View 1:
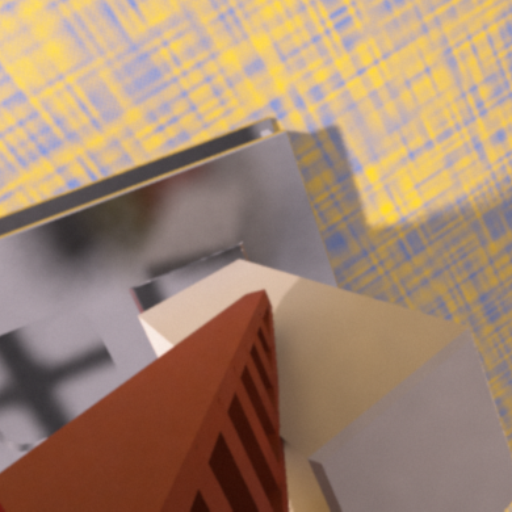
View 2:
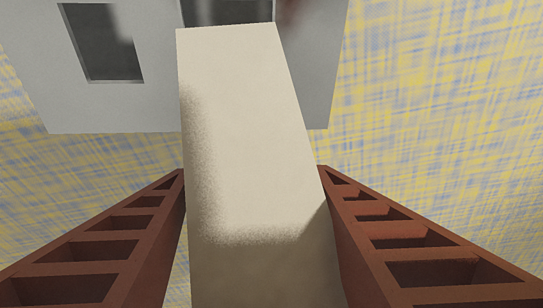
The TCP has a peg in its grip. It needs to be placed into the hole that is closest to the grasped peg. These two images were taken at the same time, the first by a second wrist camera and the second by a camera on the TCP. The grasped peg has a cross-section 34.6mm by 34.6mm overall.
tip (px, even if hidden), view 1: (211, 333)
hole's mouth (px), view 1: (207, 313)
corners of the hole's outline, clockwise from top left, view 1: (132, 290), (240, 246), (275, 334), (176, 378)
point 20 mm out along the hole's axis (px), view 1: (214, 345)
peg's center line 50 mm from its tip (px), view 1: (288, 383)
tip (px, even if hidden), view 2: (228, 60)
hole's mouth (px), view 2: (229, 46)
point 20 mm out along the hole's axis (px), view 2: (227, 67)
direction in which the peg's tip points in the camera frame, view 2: [-0.18, -0.85, 0.49]
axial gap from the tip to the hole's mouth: 0.0134 m
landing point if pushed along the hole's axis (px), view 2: (229, 46)
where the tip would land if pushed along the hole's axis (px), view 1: (207, 313)
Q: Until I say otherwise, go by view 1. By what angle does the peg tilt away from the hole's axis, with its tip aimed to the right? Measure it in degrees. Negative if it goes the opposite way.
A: -17
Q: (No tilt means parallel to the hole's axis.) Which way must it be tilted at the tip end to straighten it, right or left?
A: right
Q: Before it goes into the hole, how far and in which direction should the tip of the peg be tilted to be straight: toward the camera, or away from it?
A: 12° toward the camera
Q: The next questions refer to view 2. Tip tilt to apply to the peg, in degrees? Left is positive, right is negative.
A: -11°
